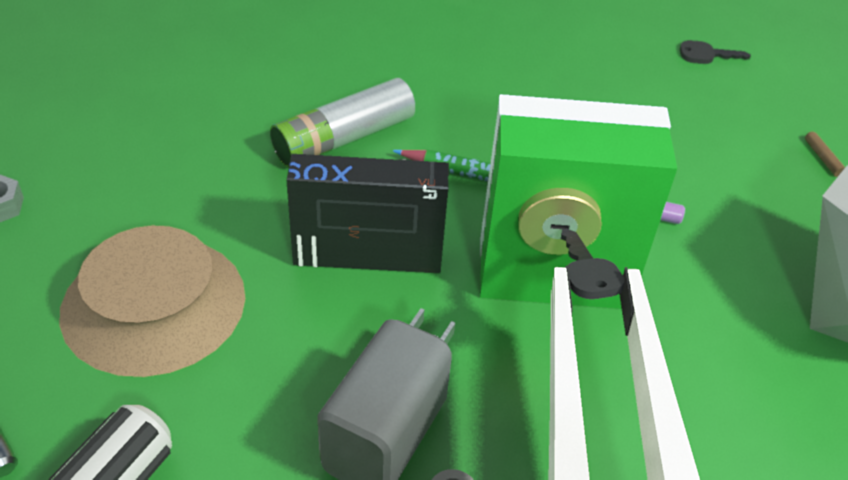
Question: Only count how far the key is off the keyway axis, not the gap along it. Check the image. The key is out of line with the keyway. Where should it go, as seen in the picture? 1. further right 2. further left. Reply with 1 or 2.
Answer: 2
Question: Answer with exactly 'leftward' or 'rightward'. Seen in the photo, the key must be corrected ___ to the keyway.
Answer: leftward
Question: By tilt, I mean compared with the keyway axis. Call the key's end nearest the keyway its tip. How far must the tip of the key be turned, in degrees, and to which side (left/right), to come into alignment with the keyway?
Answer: 18 degrees, right
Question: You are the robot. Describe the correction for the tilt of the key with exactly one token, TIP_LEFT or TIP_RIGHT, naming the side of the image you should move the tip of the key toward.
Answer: TIP_RIGHT
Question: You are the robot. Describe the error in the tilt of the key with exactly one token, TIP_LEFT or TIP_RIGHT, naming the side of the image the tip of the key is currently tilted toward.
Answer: TIP_LEFT
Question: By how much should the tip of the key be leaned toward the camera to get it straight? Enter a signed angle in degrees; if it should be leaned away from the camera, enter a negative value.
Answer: 9°
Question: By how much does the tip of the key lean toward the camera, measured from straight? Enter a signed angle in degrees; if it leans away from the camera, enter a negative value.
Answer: -9°
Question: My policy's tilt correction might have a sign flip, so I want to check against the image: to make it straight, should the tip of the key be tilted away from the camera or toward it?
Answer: The tip should be tilted toward the camera.
